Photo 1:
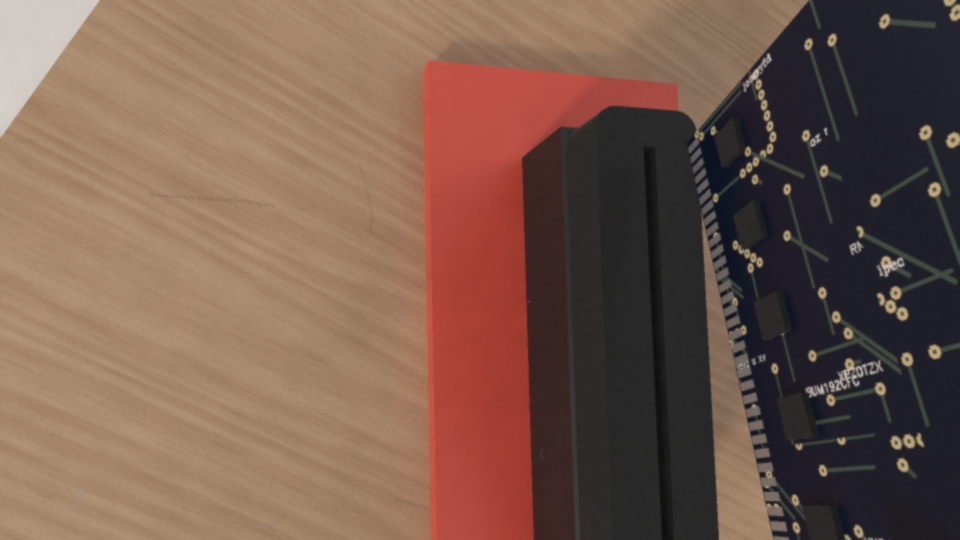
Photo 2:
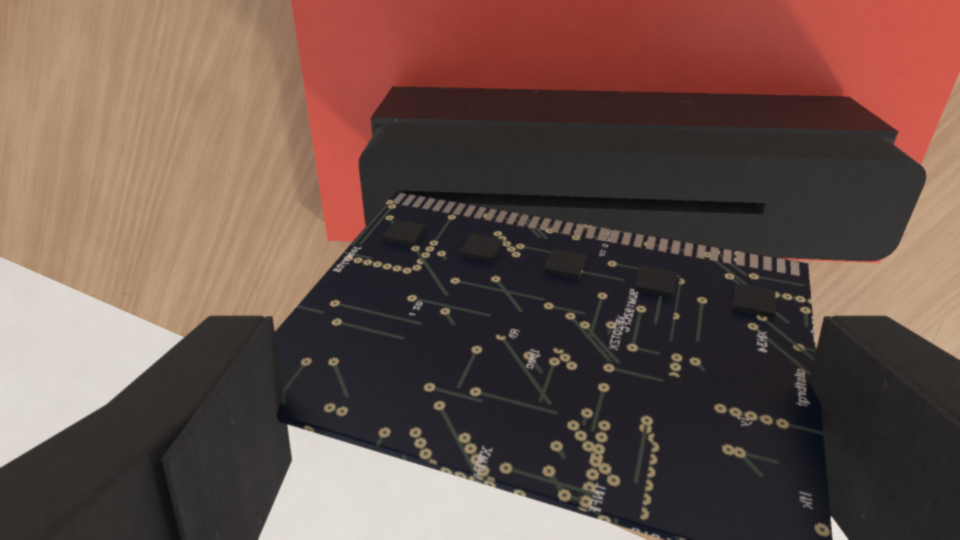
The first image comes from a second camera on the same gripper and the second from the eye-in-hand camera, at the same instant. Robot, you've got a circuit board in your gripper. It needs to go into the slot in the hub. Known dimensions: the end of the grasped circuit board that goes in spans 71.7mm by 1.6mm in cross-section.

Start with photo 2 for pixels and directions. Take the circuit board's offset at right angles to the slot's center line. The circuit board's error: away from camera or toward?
Toward the camera.
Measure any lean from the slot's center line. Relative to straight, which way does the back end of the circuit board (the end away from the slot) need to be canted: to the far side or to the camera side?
Camera side
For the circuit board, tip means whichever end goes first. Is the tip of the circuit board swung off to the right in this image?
Yes.
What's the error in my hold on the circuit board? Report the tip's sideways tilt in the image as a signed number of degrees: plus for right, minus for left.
16°
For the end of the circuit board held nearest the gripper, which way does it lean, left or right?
left
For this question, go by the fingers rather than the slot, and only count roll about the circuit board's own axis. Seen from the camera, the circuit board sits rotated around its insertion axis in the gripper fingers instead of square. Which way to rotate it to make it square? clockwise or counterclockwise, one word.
clockwise
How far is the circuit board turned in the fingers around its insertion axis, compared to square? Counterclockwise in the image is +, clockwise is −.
2°
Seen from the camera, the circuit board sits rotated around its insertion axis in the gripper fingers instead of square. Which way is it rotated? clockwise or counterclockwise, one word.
counterclockwise
